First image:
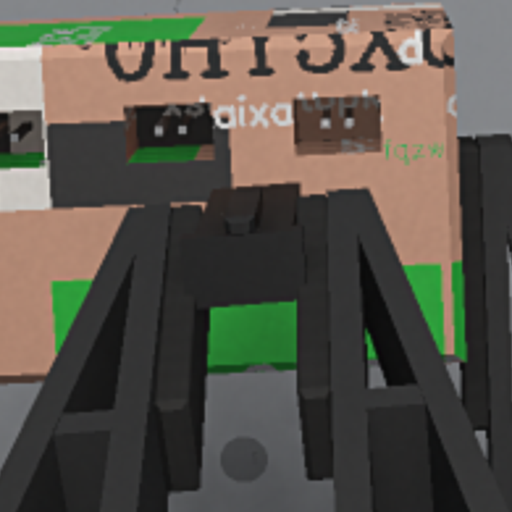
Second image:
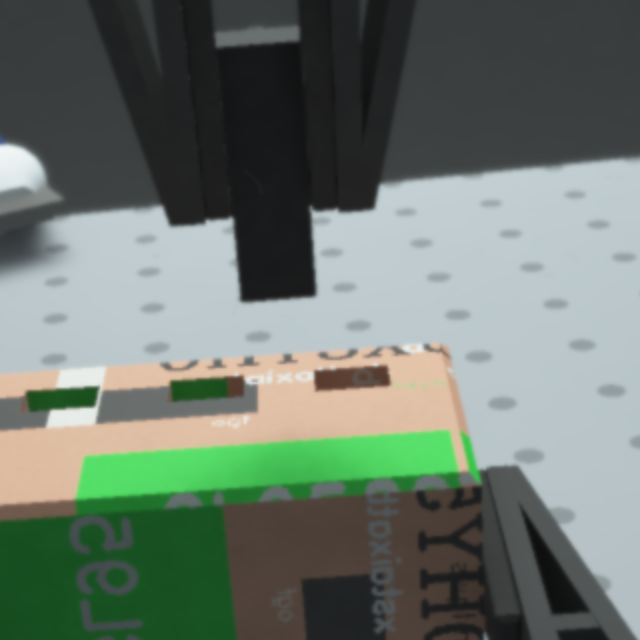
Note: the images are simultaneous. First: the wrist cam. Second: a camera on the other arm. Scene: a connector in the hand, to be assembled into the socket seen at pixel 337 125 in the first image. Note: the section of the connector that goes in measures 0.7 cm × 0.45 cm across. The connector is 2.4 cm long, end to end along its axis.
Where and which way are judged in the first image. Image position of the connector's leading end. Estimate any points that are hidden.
[258, 212]
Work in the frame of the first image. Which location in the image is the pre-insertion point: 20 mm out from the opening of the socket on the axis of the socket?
[335, 159]
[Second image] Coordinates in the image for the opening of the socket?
[351, 378]
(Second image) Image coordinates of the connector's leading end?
[277, 292]
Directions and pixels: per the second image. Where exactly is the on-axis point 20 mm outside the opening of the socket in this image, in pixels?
[339, 182]
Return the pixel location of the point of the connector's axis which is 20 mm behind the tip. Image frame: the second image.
[260, 77]
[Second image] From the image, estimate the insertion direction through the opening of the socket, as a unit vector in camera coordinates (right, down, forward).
[0.06, 0.88, 0.46]
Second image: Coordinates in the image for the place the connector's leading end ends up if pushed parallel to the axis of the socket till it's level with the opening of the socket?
[287, 406]
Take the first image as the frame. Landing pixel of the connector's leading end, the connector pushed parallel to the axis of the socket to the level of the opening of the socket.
[265, 189]
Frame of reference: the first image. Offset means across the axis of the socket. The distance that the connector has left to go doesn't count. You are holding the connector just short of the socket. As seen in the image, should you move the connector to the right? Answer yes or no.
Yes
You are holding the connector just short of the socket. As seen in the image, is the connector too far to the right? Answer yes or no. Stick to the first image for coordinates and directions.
No
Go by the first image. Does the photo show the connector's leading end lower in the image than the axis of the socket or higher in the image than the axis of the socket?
Lower
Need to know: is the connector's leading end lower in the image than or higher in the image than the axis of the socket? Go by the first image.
Lower
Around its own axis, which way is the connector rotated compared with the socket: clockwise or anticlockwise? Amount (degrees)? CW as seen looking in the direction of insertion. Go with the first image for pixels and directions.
Anticlockwise, 2°
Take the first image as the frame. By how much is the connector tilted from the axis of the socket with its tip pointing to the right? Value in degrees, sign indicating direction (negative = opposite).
0
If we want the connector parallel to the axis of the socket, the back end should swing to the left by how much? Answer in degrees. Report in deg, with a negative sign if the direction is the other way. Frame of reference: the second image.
0
